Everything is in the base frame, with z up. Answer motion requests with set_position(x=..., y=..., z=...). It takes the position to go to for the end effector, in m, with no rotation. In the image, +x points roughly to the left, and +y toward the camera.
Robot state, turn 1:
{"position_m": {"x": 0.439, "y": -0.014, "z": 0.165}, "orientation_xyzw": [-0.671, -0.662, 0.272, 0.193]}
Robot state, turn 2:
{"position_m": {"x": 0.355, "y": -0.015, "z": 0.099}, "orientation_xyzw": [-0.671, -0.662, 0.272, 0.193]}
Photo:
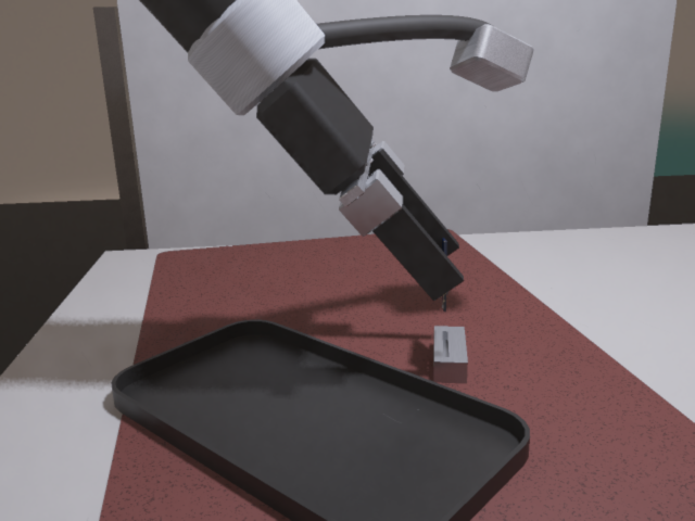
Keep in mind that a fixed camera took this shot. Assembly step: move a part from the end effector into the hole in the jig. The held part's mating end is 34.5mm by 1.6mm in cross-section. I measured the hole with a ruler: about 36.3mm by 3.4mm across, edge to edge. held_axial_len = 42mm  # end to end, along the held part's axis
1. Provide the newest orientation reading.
[-0.671, -0.662, 0.272, 0.193]
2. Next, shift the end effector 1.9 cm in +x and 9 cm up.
set_position(x=0.374, y=-0.015, z=0.189)
